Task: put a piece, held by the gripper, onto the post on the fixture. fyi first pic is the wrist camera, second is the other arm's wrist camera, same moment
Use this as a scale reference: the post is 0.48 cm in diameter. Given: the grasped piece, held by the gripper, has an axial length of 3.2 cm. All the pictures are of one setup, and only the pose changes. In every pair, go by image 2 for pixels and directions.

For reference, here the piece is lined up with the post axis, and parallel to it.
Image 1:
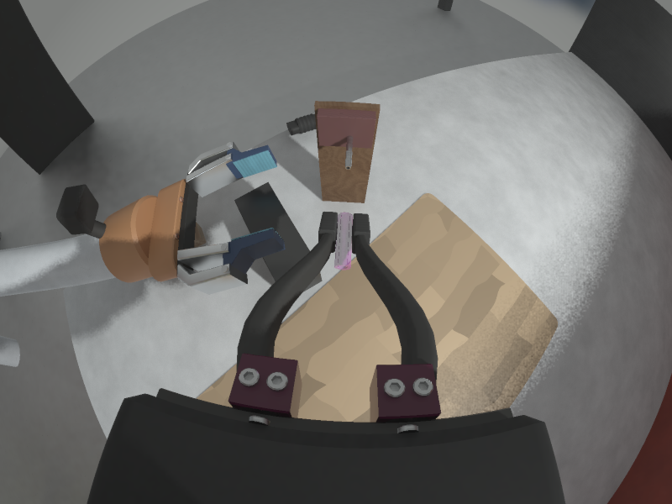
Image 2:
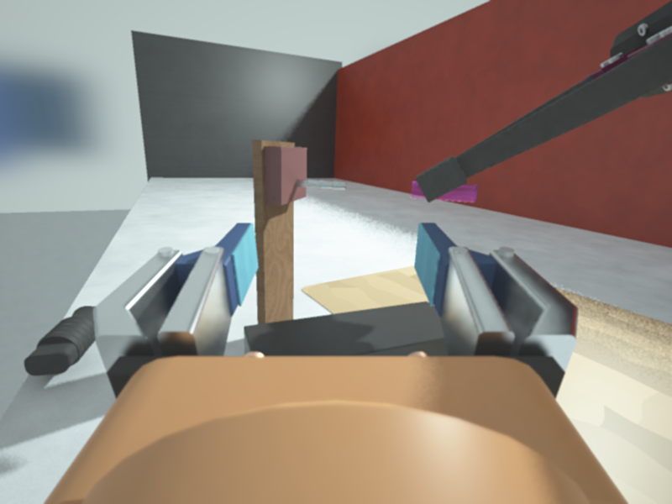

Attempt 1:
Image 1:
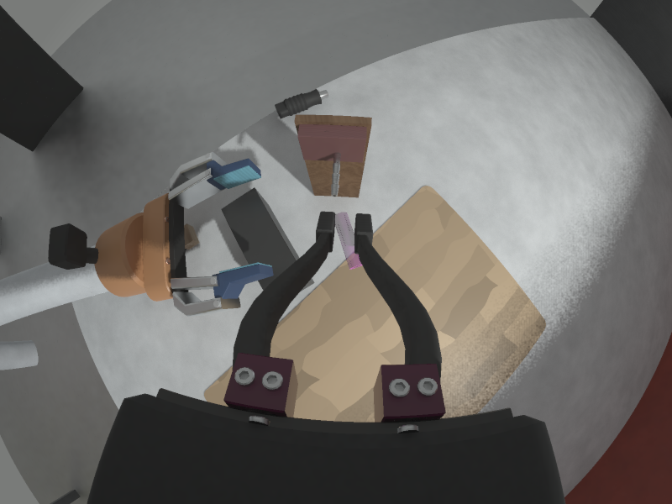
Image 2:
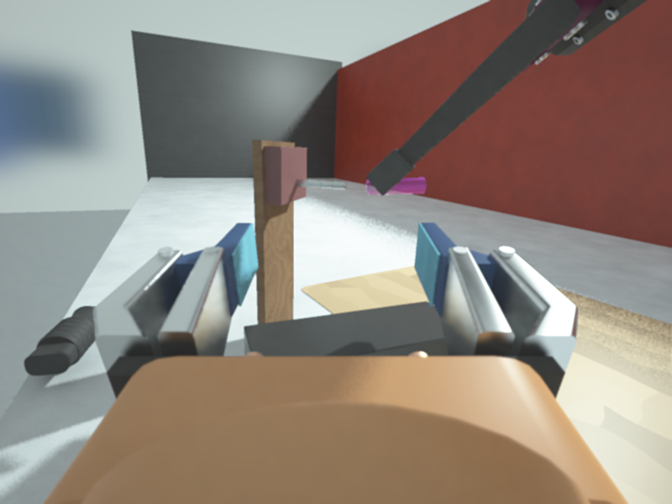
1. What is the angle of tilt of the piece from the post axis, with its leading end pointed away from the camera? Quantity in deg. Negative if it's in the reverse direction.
-21
